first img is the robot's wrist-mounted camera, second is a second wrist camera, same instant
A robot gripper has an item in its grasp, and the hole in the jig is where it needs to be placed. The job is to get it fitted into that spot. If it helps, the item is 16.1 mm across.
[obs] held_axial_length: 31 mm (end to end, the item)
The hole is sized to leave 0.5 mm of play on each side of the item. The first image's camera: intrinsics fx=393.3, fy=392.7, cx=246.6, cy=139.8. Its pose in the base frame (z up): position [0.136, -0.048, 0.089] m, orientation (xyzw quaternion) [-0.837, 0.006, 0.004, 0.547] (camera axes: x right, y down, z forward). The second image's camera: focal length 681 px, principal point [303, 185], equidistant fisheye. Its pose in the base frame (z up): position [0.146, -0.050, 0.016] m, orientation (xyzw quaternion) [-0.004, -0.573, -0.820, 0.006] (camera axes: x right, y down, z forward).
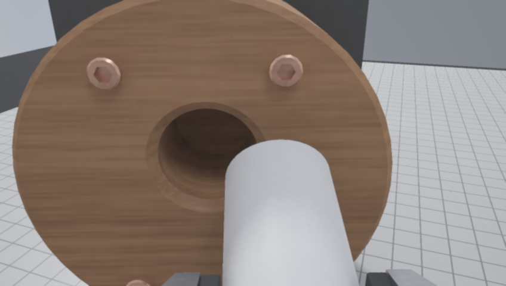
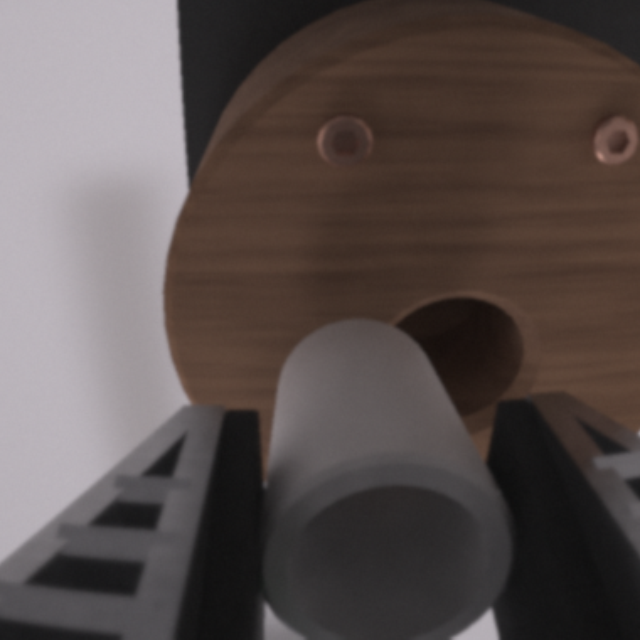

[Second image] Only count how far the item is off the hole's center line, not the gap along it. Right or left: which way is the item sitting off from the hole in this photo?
left
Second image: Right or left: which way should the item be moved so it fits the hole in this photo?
right
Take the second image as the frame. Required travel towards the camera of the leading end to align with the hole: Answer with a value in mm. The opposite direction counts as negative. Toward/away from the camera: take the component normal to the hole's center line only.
-4
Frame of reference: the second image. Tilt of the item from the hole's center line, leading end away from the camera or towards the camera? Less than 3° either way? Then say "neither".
Away
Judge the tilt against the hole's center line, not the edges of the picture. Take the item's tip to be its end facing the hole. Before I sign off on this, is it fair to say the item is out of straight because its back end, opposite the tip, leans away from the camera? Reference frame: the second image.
No
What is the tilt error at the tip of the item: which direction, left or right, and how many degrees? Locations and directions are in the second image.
Left, 3.3°
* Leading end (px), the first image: [277, 179]
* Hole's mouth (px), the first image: [207, 160]
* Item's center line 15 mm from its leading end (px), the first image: [286, 265]
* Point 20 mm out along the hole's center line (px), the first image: [193, 236]
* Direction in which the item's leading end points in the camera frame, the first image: [-0.02, -0.65, 0.76]
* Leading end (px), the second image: [356, 394]
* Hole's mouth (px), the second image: [454, 371]
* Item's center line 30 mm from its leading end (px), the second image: [387, 562]
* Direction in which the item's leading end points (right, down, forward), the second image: [0.01, -0.06, 1.00]
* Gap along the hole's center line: 5 mm
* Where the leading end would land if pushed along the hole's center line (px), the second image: [353, 367]
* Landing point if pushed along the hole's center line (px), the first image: [275, 165]
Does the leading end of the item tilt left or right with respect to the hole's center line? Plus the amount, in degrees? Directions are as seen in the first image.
Left, 1.2°
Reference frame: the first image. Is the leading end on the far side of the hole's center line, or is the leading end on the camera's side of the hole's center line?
Far side
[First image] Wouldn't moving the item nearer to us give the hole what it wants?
Yes
